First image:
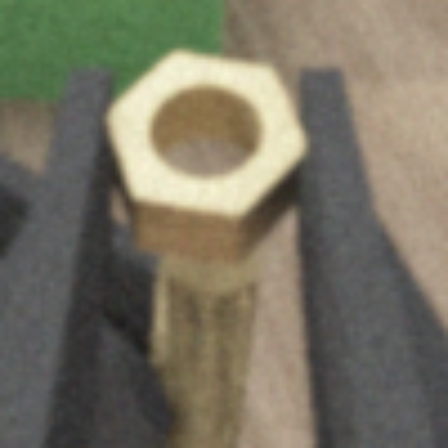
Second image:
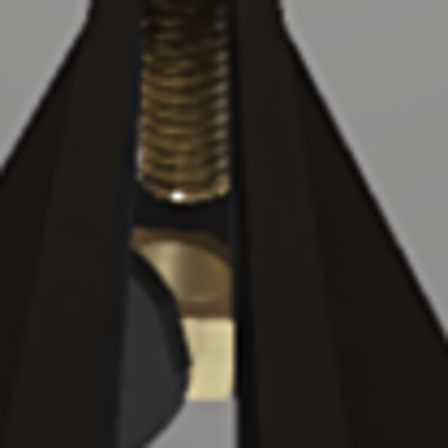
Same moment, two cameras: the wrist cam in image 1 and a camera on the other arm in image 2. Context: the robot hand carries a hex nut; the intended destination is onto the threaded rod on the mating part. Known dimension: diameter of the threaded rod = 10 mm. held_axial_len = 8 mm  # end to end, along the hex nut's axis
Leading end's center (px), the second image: (181, 271)

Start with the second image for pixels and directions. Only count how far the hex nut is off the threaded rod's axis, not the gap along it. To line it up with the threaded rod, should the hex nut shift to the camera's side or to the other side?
the other side

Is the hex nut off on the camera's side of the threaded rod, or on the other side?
the camera's side
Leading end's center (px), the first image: (205, 186)
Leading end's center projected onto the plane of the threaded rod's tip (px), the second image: (181, 185)

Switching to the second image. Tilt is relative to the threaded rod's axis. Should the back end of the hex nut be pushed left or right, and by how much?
Right, 11°

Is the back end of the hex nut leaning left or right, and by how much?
Left, 11°
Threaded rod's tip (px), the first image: (212, 257)
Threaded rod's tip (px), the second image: (186, 179)
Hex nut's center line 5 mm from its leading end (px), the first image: (205, 153)
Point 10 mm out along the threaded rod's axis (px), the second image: (186, 273)
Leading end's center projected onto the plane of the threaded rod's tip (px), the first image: (198, 255)
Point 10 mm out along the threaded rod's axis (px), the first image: (220, 181)

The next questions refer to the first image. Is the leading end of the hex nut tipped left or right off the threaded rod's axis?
Right
